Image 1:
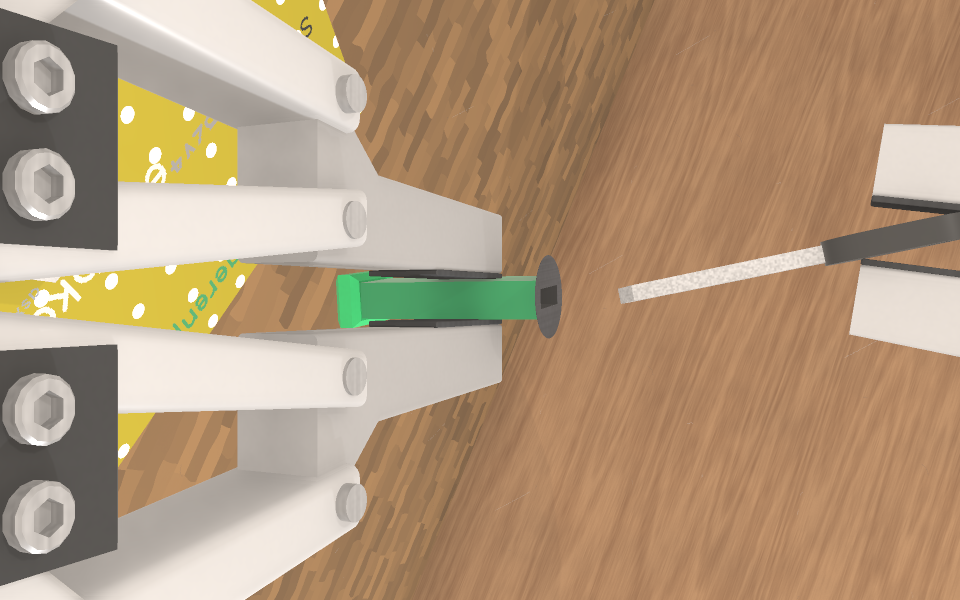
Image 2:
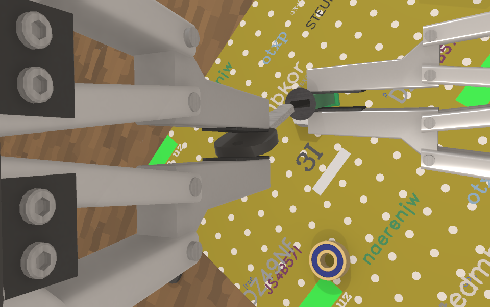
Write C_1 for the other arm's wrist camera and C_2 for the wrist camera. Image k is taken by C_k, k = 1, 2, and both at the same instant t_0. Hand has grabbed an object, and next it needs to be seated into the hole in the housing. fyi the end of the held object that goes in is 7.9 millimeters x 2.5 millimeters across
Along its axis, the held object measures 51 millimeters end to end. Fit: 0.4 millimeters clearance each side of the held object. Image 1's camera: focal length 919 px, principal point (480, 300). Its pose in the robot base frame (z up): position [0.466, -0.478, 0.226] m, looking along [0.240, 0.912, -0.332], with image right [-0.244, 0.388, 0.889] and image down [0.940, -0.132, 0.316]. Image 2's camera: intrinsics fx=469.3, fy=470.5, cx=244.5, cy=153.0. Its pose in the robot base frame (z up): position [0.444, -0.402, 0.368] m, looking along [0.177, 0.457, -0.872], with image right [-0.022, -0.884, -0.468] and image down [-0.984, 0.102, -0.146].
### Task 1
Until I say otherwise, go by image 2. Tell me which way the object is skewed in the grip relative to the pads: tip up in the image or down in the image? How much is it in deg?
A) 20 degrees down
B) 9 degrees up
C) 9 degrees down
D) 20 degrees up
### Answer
D

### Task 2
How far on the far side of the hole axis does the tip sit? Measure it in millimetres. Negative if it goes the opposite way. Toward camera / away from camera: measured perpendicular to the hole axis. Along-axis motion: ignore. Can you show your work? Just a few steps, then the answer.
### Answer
Image 2: tip at (286, 106), hole at (300, 104)
Image 1: tip at (621, 296), hole at (548, 296)
Let g be the gap along the axis, d the offset away from image 2's camera, and s the offset downward in image 2
s ≈ -0.3 mm
In image 2 it looks 5.4 mm out along the axis: 0.34 g + 0.94 d = 5.4
In image 1 it looks 11.8 mm out along the axis: 0.95 g + 0.31 d - 0.07 s = 11.8
Solving: g = 11.9 mm, d = 1.4 mm
So: 1.4

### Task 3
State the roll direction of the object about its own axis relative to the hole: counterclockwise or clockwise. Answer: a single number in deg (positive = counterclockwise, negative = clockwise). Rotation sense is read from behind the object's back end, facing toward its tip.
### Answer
-4

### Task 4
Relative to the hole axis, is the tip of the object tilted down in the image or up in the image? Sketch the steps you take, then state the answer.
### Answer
Tip at (286, 106)
50 mm back along its center line: (235, 151)
If it were straight, that would be at (229, 121)
The difference has a component of 30.5 px down in the image
At about 3.2 px/mm, that's 30.5 / 3.2 = 9.5 mm
Its back end leans asin(9.5 / 50) = 11° that way, so its tip points up in the image
So: up
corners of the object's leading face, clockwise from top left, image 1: (617, 288), (621, 288), (624, 303), (620, 303)
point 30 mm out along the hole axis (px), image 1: (733, 295)
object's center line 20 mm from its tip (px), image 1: (745, 270)
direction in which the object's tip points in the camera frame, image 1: [-0.89, 0.20, 0.40]
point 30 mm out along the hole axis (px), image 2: (273, 111)
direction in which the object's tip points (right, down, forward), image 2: [0.40, -0.36, 0.84]
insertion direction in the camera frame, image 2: [0.44, -0.18, 0.88]
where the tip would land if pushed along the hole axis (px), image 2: (296, 104)
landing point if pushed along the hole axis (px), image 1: (551, 296)
